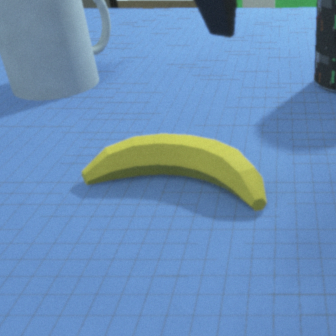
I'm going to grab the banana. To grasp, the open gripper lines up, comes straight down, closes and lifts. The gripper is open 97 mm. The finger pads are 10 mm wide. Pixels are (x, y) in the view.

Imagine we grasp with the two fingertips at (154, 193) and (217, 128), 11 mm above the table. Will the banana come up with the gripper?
Yes.
